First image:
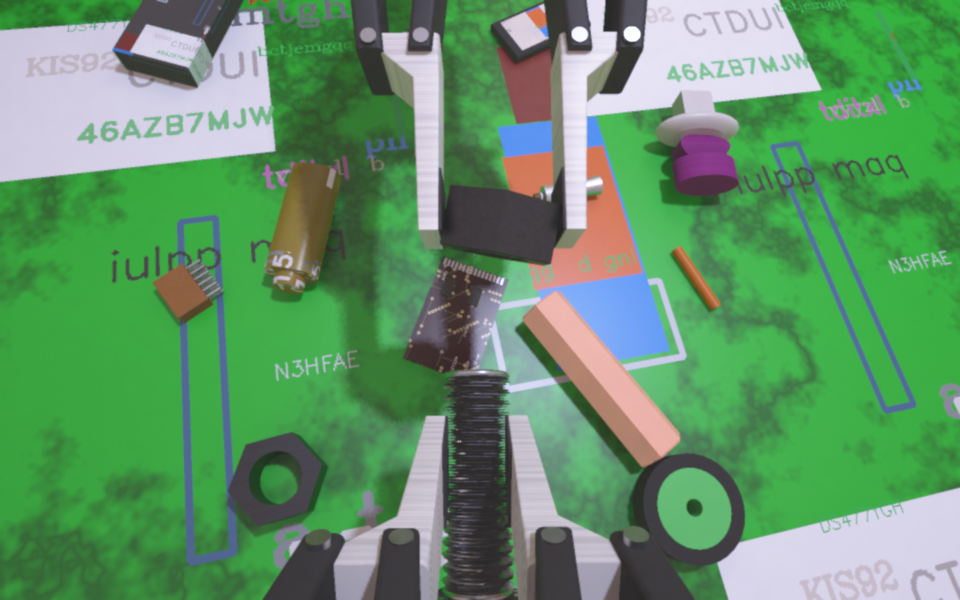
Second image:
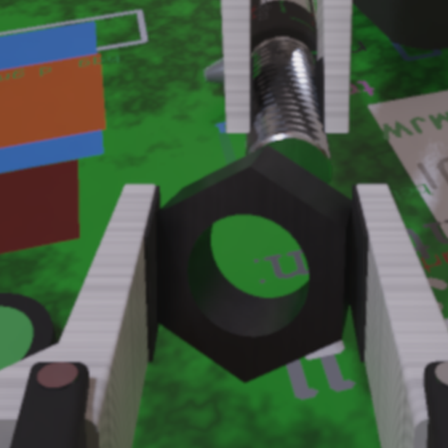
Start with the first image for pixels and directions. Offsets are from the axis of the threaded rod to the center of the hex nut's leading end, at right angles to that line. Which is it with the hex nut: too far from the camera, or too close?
Too close to the camera, 6 mm.
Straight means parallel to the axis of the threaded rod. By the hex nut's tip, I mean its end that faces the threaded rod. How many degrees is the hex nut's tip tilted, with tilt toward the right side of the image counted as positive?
-11°
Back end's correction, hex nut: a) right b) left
b
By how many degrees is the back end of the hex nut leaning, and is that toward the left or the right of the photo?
11°, toward the right.
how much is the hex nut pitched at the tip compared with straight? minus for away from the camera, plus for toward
-16°
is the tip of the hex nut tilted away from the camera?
yes
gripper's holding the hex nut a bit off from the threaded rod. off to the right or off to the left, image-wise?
to the right
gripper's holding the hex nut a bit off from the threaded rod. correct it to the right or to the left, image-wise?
to the left
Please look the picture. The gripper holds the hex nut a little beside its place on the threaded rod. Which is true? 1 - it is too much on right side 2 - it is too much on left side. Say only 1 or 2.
1
